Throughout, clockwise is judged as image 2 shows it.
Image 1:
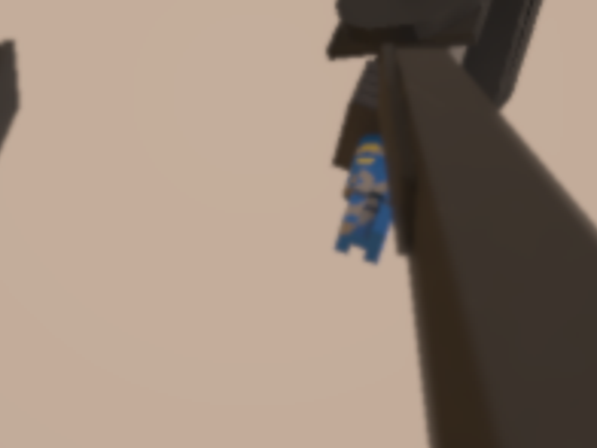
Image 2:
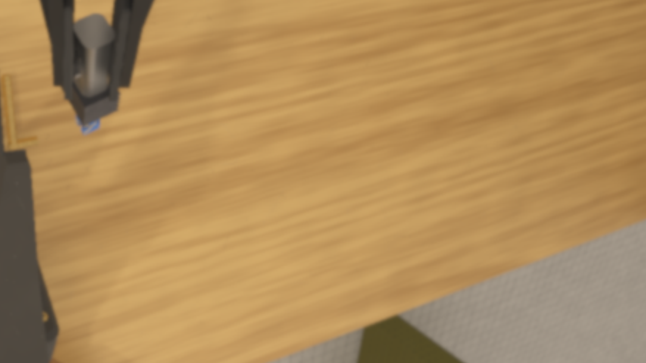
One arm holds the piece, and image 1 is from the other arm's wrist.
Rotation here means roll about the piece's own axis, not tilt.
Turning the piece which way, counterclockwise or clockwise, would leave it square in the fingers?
clockwise
